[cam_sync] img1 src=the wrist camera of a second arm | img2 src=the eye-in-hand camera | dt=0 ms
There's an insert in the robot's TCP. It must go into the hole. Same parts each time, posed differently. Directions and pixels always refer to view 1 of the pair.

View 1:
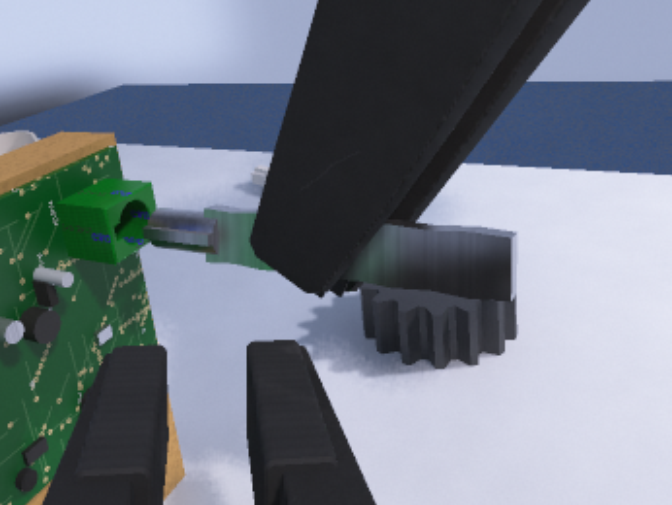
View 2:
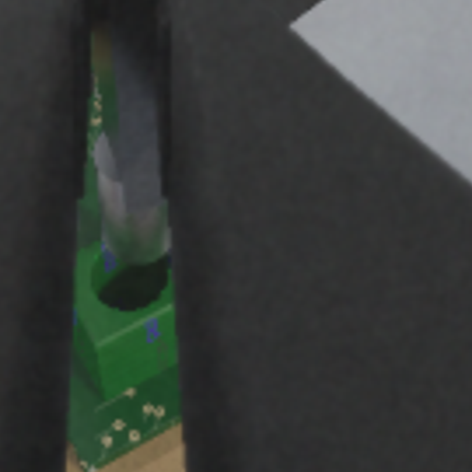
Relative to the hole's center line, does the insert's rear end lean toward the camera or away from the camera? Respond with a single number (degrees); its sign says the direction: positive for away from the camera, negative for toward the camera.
0

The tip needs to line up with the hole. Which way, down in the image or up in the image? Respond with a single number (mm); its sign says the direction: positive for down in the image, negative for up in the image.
-0.4

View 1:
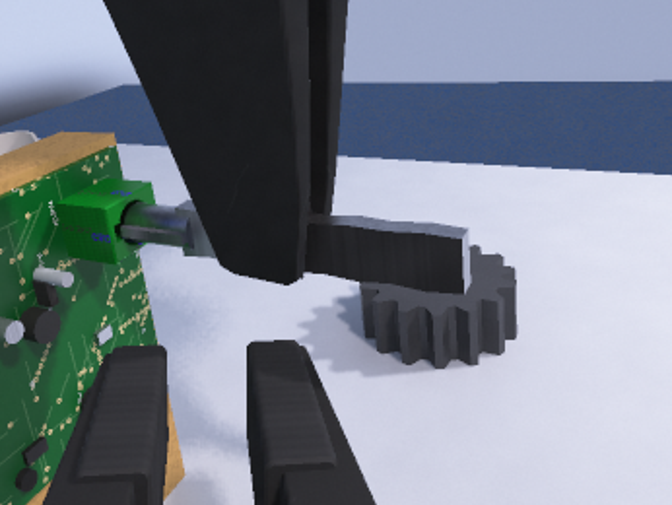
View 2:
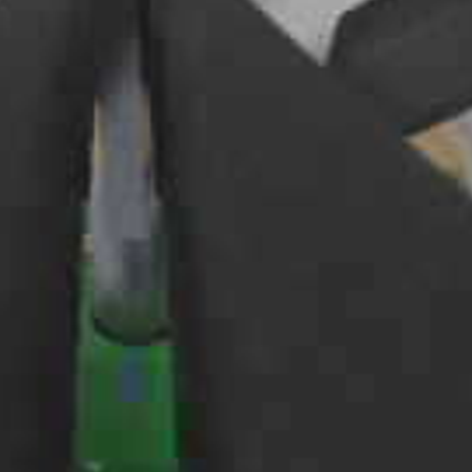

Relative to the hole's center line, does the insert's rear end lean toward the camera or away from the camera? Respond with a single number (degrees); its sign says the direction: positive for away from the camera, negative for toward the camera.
0

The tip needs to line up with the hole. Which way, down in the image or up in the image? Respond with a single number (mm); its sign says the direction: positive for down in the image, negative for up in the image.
0.2

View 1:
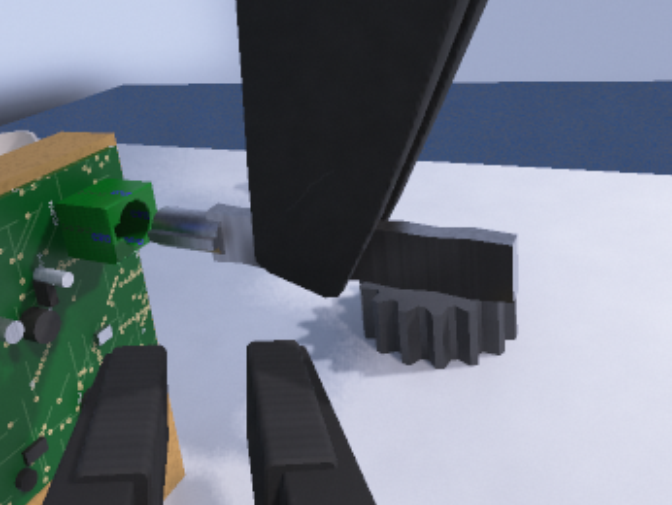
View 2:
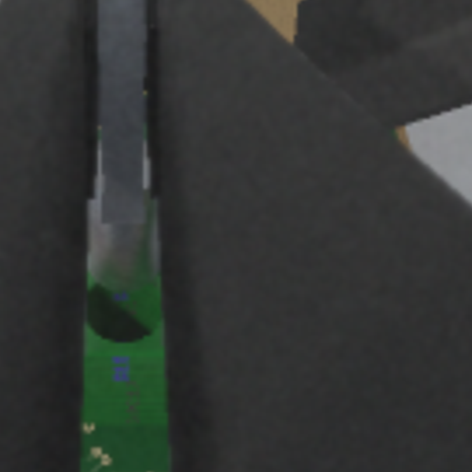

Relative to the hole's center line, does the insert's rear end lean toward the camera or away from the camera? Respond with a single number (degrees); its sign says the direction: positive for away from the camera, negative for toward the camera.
0

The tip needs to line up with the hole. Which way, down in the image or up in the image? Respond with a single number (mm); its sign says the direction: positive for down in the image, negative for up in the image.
0.0

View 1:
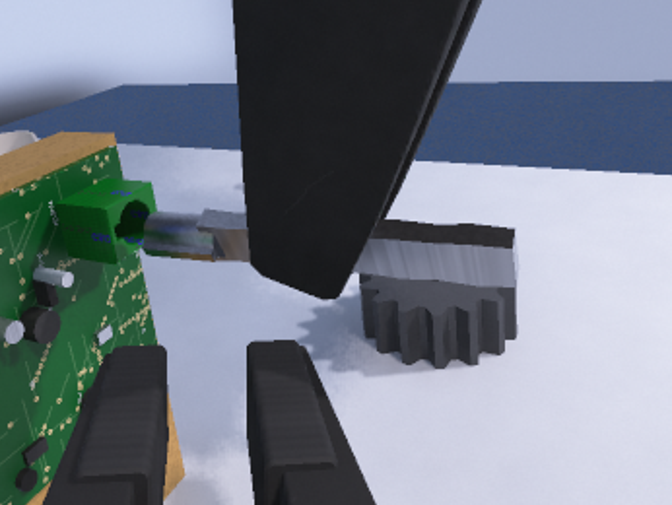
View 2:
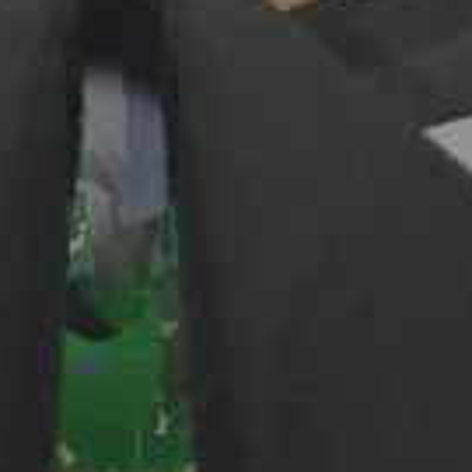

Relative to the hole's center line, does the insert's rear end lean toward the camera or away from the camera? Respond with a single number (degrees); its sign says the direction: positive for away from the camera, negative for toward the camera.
4

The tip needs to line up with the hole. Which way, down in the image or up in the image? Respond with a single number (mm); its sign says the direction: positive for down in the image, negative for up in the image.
-1.2

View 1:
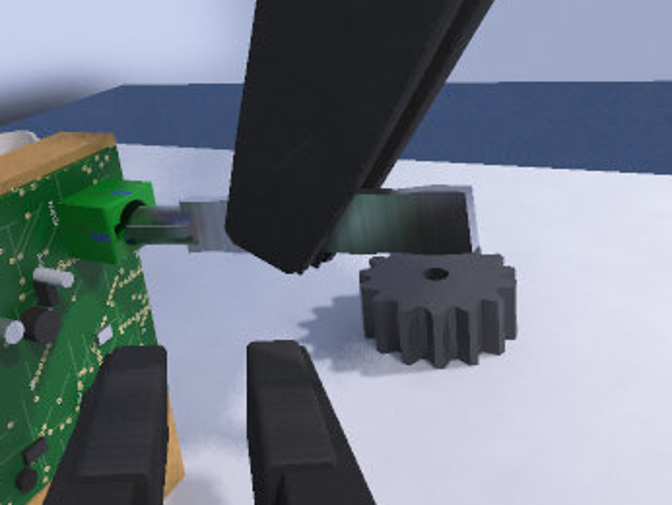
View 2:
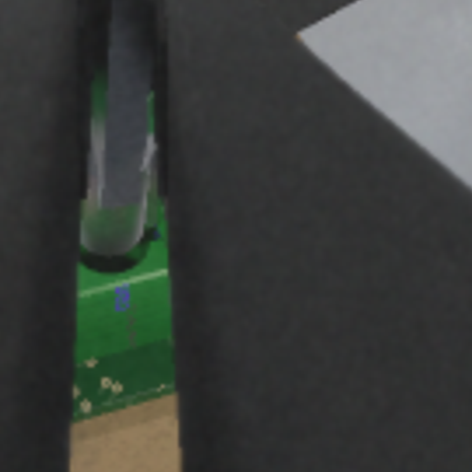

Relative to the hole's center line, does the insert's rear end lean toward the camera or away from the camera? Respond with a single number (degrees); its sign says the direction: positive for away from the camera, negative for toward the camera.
-3

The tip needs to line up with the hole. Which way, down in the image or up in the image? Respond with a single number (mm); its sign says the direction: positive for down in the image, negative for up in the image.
-0.4

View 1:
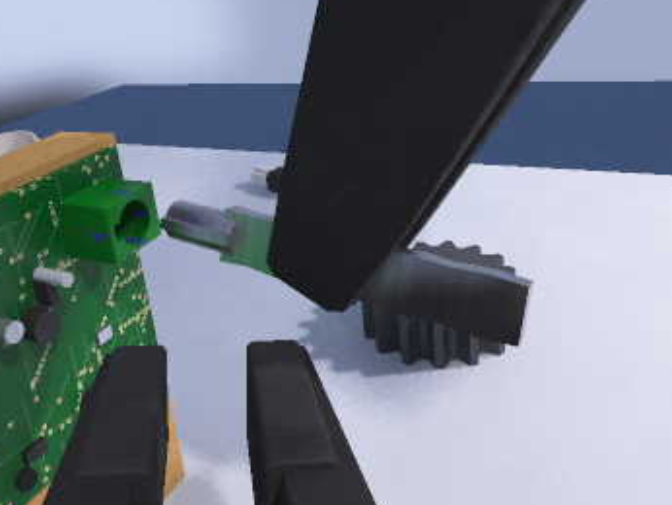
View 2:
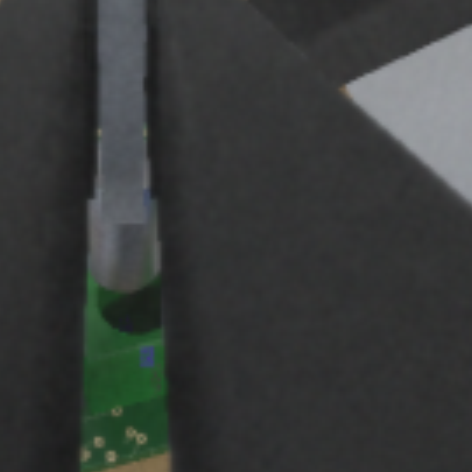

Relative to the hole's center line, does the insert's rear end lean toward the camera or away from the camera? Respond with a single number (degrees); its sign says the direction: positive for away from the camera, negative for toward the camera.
2

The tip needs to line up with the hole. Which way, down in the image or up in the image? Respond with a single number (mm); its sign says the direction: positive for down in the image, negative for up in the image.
1.7
